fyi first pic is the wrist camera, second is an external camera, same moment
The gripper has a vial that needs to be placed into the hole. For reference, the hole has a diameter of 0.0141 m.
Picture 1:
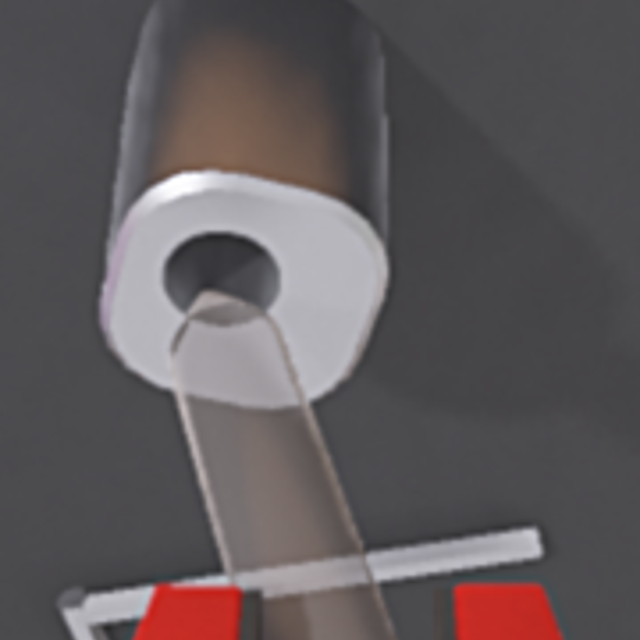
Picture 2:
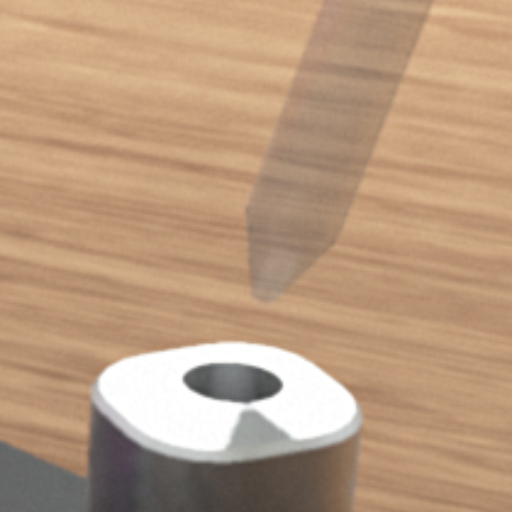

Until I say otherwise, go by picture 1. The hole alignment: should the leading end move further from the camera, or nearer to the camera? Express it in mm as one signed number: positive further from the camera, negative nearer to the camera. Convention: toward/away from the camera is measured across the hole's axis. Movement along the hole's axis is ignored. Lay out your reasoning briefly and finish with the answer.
Picture 1: leading end at (210, 303), hole at (221, 279)
Picture 2: leading end at (262, 297), hole at (232, 381)
Let g be the gap along the axis, d the offset away from picture 1's camera, and s the offset to the right in picture 1
s ≈ -1.1 mm
In picture 1 it looks 2.7 mm out along the axis: 0.62 g + 0.79 d = 2.7
In picture 2 it looks 11.5 mm out along the axis: 0.91 g - 0.28 d - 0.31 s = 11.5
Solving: g = 10.7 mm, d = -5.0 mm
Answer: +5.0

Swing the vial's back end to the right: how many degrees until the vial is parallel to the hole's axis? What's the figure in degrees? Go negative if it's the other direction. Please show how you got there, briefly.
Leading end at (210, 303)
50 mm back along its center line: (294, 563)
If it were straight, that would be at (187, 634)
The difference has a component of 101.0 px to the right
At about 10.58 px/mm, that's 101.0 / 10.58 = 9.5 mm
Its back end leans asin(9.5 / 50) = 11° that way, so its leading end points to the left
Answer: -11

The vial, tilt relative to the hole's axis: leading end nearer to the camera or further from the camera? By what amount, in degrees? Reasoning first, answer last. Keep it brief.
Leading end at (210, 303)
50 mm back along its center line: (294, 563)
If it were straight, that would be at (187, 634)
The difference has a component of 64.6 px nearer to the camera
At about 7.26 px/mm, that's 64.6 / 7.26 = 8.9 mm
Its back end leans asin(8.9 / 50) = 10° that way, so its leading end points further from the camera
Answer: further, 10°
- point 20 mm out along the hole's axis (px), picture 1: (214, 392)
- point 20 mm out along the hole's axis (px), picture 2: (243, 242)
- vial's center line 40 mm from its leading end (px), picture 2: (369, 22)
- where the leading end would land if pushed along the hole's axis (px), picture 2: (256, 371)
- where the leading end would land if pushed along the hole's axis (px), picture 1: (214, 244)
